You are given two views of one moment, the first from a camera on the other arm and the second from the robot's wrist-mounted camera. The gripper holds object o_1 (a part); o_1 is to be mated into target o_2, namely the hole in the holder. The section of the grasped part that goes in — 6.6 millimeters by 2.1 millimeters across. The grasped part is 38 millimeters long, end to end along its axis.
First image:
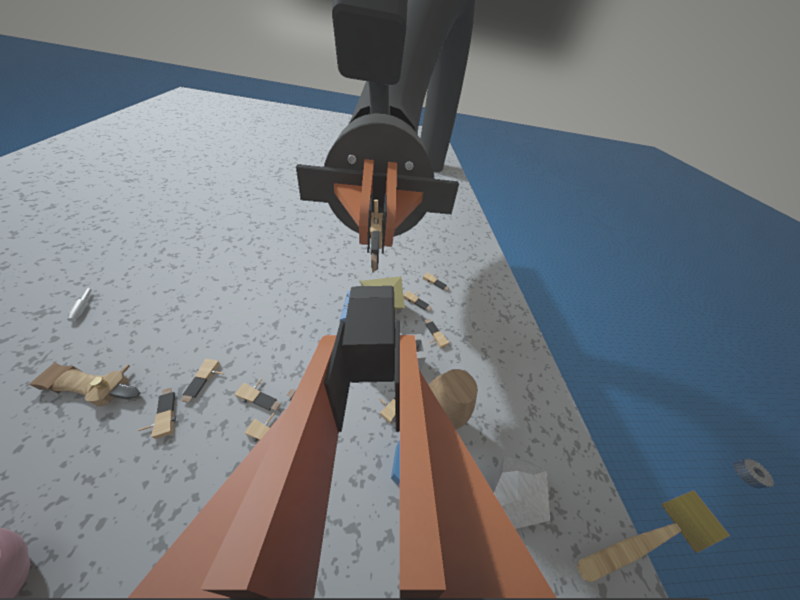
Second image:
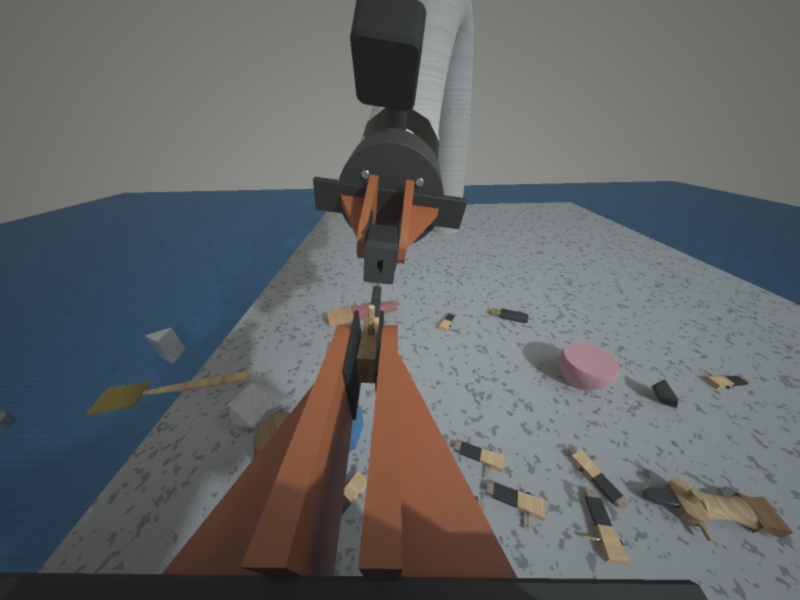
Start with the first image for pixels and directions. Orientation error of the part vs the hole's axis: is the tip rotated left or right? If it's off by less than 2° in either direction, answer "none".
none
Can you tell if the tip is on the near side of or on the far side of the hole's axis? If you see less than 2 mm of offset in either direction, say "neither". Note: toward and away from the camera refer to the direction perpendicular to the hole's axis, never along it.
near side
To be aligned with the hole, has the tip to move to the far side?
yes
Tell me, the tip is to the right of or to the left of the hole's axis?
left
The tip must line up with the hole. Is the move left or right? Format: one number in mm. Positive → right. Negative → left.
0.9
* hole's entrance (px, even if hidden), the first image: (374,306)
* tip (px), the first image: (374,266)
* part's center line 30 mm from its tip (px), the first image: (376,230)
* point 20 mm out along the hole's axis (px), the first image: (375,272)
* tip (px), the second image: (377,289)
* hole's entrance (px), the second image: (379,266)
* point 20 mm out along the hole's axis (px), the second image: (376,293)
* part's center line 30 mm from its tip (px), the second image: (370,349)
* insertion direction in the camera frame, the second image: [0.01, -0.63, 0.77]
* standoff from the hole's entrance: 20.5 mm
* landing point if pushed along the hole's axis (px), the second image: (381,261)
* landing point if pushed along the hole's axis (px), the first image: (371,301)
